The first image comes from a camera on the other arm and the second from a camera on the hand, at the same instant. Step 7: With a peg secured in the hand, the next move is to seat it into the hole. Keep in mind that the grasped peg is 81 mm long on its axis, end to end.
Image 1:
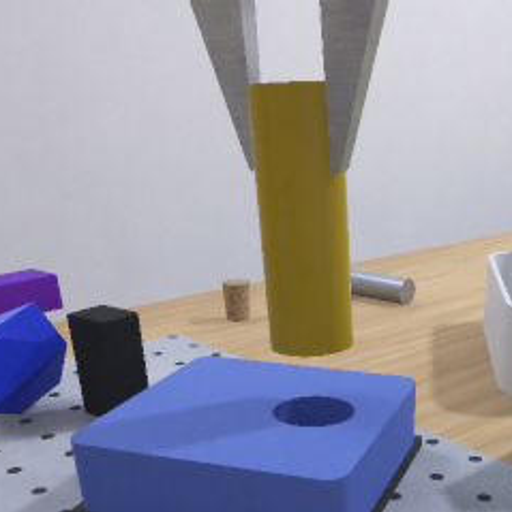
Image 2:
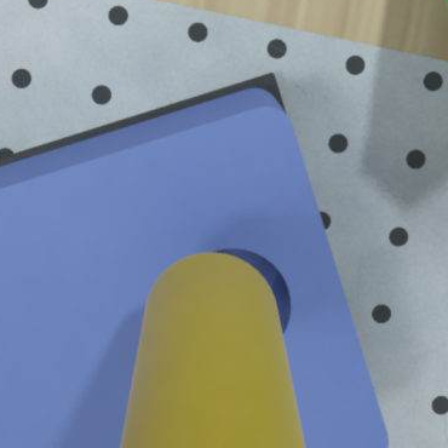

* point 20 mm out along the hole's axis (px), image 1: (312, 356)

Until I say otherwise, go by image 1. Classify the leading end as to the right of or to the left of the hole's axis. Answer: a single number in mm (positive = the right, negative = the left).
0

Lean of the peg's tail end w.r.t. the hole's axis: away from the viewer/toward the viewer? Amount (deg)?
away, 2°

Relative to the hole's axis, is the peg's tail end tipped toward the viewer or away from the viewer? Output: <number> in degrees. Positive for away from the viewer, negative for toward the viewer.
2
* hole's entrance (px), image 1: (313, 410)

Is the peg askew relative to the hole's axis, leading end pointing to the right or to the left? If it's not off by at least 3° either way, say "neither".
neither

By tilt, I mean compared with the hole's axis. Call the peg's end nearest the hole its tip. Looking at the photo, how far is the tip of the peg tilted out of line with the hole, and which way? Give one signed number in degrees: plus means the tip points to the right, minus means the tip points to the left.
2°
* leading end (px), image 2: (211, 318)
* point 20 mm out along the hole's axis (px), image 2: (239, 351)
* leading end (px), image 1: (312, 345)
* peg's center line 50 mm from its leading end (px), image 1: (301, 192)
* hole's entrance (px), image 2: (231, 307)
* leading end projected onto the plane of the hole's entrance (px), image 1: (313, 400)
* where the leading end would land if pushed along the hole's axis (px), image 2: (207, 275)

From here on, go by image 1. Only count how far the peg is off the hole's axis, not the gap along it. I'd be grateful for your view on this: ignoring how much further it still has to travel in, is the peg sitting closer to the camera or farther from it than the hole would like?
farther

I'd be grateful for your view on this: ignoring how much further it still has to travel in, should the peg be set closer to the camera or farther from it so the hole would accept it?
closer
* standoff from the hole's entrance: 21 mm

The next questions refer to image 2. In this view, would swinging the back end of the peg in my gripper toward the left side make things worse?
Yes

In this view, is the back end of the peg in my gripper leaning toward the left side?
Yes
